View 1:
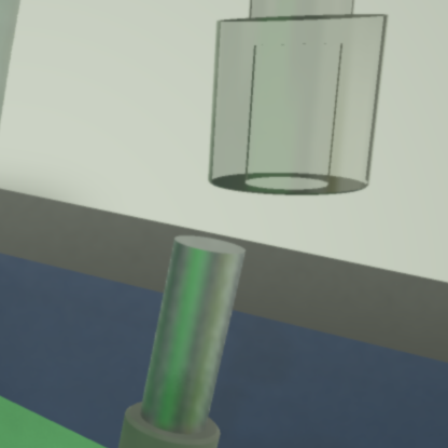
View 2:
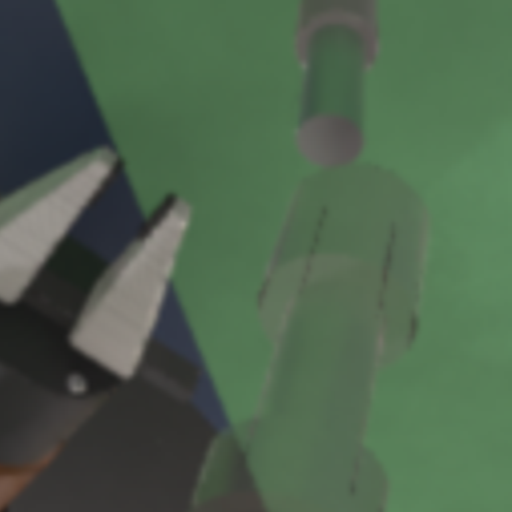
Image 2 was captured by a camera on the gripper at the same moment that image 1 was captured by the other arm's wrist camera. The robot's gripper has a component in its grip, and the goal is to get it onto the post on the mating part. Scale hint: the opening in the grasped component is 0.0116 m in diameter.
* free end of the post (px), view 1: (209, 244)
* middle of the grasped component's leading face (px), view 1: (286, 182)
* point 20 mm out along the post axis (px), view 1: (238, 110)
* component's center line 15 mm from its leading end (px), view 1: (295, 75)
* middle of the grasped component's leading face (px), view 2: (358, 221)
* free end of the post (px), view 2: (330, 141)
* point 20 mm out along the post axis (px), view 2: (324, 224)
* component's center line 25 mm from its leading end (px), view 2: (333, 329)
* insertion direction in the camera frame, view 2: [0.10, -0.81, 0.58]
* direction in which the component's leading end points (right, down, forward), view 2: [0.22, -0.74, 0.63]
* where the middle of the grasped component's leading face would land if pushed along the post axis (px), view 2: (360, 177)
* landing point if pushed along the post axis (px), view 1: (269, 255)
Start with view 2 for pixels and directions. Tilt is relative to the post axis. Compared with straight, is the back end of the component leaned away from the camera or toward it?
Toward the camera
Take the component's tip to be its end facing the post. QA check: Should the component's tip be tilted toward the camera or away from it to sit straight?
The tip should be tilted 5.2° toward the camera.
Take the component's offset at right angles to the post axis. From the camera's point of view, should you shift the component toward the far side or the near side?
The near side
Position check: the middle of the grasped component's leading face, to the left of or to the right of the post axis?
right
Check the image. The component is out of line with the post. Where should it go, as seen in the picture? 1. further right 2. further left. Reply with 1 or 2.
2
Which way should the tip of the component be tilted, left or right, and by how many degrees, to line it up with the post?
Left, 6.9 degrees
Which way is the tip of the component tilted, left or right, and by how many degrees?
Right, 6.9 degrees
